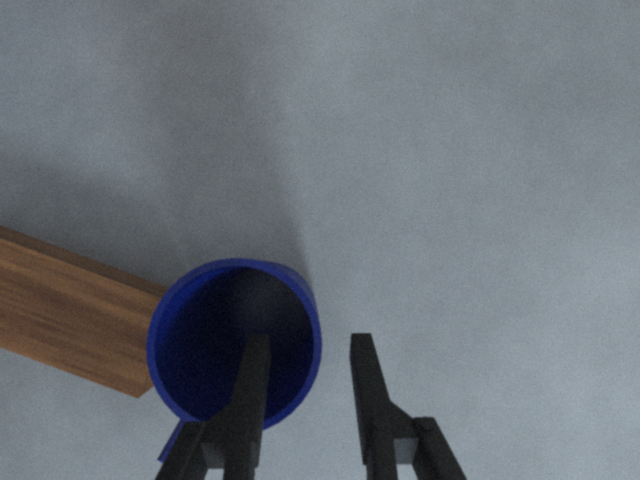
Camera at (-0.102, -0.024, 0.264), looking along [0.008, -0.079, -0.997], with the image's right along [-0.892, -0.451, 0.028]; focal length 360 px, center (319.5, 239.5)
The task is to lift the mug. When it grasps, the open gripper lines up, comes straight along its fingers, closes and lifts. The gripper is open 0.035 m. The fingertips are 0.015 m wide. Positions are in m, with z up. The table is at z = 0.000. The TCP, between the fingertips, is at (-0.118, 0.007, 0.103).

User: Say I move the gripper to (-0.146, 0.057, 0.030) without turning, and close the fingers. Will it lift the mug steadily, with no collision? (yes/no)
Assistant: no
